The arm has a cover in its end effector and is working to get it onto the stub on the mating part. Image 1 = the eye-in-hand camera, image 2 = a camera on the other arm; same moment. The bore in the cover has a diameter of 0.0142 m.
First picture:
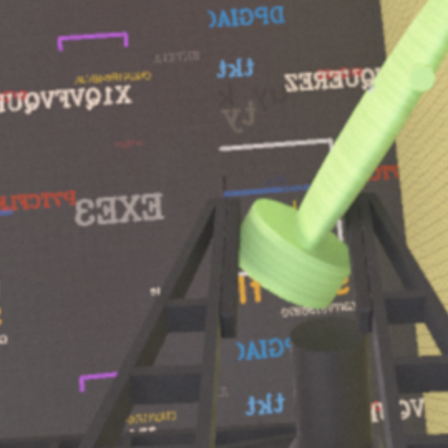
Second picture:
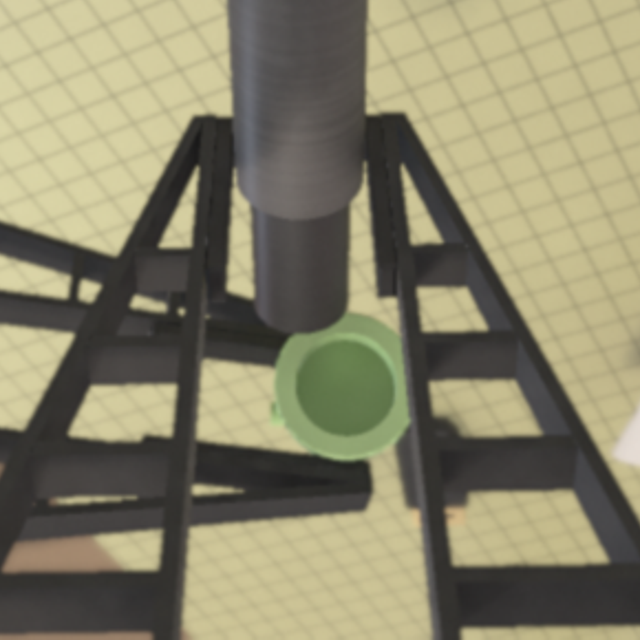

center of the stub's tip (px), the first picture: [328, 333]
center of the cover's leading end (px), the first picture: [279, 274]
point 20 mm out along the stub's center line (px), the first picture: [321, 223]
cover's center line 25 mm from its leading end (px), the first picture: [356, 153]
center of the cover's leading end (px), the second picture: [346, 384]
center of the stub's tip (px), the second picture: [301, 298]
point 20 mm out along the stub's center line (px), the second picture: [303, 394]
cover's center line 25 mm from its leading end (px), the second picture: [343, 401]
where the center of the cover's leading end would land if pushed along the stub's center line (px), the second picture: [346, 339]
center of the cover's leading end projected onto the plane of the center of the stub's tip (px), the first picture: [283, 321]
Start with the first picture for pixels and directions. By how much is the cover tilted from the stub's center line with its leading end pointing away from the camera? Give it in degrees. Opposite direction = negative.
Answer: -1
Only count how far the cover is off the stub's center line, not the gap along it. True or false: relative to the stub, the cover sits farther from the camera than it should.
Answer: True
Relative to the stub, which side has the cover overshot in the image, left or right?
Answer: Left
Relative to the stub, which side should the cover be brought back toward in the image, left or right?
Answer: Right
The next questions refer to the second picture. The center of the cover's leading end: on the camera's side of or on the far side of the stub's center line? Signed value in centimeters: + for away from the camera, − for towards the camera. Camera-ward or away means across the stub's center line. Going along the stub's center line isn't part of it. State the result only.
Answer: -0.75
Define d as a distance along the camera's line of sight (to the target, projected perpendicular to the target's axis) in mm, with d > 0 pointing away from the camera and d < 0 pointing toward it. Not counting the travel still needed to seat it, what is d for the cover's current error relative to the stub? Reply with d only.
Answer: -7.5
